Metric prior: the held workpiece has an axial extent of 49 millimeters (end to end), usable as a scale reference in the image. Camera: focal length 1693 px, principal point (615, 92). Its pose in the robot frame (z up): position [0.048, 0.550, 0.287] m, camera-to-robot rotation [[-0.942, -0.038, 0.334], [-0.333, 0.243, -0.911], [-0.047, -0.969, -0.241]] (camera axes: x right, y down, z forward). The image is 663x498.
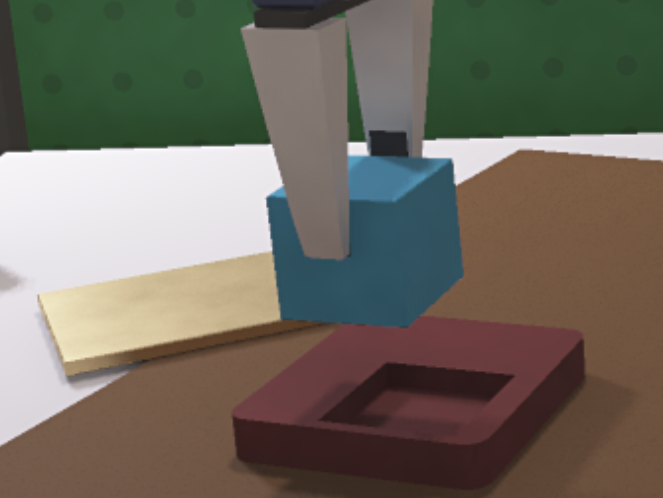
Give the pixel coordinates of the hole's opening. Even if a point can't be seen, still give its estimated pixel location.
(418, 397)

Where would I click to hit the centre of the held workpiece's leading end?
(374, 297)

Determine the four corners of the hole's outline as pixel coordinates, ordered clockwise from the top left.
(317, 420), (386, 362), (515, 375), (455, 436)

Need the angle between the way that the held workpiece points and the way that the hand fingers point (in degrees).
1

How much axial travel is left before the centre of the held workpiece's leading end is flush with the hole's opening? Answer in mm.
39.8 mm

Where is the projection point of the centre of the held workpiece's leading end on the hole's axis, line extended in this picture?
(411, 300)

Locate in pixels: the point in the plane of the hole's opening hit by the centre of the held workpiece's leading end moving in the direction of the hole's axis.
(382, 393)

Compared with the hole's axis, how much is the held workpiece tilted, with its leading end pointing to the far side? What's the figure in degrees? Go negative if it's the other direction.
1

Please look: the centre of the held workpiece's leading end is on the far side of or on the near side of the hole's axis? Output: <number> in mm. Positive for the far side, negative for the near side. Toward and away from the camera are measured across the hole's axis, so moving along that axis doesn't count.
7.1

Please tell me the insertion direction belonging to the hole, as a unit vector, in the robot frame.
[0.00, 0.00, -1.00]

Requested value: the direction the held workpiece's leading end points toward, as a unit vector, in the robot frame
[-0.01, -0.02, -1.00]

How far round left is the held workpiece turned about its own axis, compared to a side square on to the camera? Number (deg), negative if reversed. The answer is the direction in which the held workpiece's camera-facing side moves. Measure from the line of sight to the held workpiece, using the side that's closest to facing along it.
28
